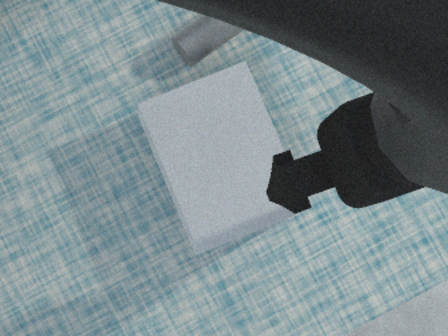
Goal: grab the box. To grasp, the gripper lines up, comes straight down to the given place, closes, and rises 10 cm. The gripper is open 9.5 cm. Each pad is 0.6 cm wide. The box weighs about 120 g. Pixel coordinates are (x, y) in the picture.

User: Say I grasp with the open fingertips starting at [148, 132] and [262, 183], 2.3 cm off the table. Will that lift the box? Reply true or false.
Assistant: false
